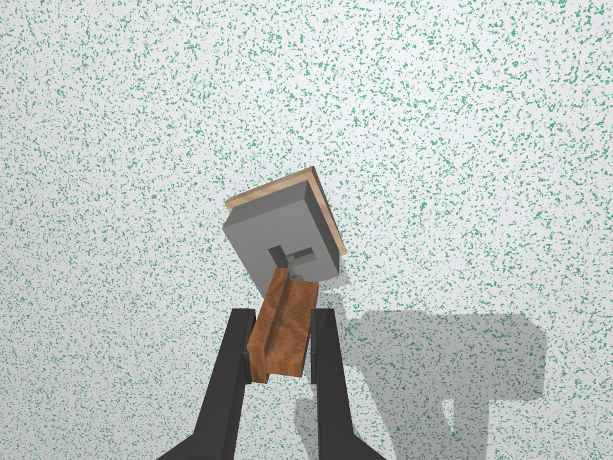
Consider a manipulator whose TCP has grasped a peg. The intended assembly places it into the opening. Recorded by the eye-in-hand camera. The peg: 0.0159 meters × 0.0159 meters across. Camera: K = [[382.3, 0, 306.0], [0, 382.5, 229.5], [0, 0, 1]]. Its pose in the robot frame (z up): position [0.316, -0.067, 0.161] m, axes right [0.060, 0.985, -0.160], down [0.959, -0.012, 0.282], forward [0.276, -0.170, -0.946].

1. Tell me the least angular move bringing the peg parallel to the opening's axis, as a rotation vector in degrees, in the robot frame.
[-5, -1, 1]
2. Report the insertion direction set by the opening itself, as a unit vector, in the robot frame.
[-0.23, -0.07, -0.97]
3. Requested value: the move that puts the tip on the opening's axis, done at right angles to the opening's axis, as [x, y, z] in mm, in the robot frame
[-5.3, -1.3, 1.3]
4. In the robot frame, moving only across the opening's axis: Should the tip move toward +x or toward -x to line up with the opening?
-x
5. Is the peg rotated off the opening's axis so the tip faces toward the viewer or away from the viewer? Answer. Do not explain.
Toward
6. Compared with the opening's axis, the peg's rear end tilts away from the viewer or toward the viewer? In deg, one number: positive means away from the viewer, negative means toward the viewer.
2.6
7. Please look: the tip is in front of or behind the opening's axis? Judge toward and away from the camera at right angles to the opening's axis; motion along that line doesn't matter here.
Behind
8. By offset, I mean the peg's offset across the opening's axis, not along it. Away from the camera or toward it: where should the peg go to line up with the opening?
Toward it
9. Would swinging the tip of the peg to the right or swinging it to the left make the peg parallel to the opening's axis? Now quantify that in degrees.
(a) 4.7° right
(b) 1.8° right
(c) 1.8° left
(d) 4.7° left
d
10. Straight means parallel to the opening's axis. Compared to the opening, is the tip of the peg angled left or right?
Right.
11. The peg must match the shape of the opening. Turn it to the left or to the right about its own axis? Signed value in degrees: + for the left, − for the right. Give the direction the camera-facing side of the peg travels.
23.0
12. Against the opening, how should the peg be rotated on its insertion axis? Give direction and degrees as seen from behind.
Anticlockwise 23.0°
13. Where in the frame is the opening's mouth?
(295, 259)
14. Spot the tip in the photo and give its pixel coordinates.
(297, 286)
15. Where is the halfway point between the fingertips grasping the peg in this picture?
(283, 323)
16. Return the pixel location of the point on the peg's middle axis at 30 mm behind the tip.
(280, 347)
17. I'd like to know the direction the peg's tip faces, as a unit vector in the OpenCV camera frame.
[0.16, -0.51, 0.84]
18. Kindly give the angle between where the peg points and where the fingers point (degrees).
9.0°
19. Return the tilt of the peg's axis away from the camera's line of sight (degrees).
40.8°
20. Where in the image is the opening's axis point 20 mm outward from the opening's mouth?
(289, 291)
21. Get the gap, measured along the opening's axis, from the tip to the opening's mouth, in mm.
10 mm
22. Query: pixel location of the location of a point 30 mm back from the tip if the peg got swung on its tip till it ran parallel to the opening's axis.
(288, 346)
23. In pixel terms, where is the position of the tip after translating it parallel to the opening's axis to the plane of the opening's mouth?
(299, 270)
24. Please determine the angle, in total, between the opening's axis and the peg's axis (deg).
5.3°
